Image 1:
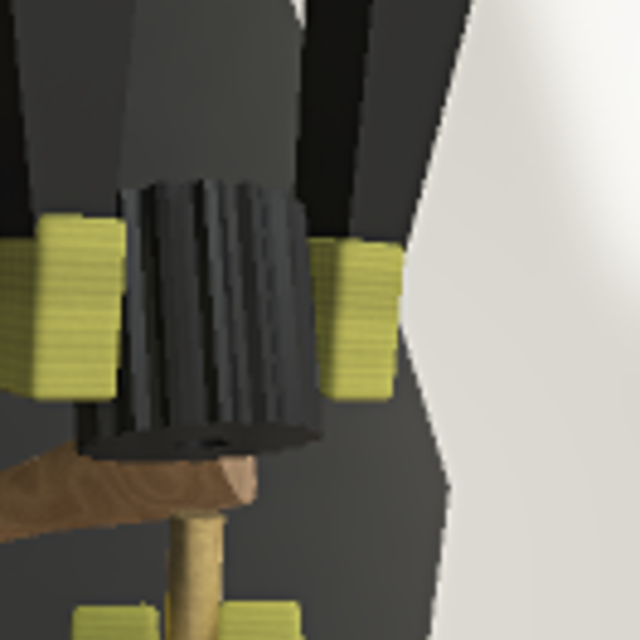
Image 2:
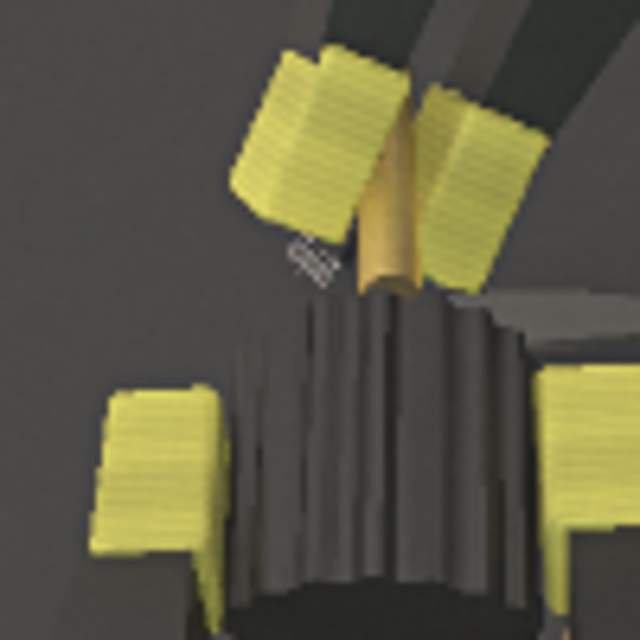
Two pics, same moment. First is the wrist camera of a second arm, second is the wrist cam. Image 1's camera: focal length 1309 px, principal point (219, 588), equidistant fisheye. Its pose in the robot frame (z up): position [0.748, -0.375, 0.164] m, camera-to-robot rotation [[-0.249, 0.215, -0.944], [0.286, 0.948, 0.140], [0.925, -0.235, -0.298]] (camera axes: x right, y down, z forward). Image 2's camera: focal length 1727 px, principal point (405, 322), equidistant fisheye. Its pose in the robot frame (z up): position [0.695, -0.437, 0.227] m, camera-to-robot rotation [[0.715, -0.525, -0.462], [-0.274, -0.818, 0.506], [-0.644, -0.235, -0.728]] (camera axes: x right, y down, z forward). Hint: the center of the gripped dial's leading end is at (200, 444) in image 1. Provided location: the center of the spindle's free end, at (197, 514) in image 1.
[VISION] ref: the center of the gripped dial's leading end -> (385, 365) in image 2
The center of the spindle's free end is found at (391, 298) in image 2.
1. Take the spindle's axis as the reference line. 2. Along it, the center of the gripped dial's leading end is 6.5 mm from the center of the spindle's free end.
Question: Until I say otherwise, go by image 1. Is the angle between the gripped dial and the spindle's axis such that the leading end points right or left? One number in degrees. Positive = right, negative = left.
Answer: 7
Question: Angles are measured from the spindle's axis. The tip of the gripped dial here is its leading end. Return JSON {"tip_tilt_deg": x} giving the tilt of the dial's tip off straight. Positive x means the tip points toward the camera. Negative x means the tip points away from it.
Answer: {"tip_tilt_deg": 16}
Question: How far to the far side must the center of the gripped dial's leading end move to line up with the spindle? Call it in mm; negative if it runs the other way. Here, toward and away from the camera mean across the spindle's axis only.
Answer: -1
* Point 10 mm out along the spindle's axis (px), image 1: (203, 409)
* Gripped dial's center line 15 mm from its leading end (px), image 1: (190, 291)
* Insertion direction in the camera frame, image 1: [-0.06, 0.97, 0.24]
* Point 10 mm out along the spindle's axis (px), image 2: (394, 386)
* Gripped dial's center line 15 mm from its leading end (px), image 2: (382, 543)
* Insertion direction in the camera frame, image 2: [-0.03, -0.68, 0.73]
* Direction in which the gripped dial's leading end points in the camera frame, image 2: [0.01, -0.87, 0.49]
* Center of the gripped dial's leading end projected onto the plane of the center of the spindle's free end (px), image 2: (384, 309)
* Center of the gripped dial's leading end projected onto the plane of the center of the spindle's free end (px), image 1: (196, 512)
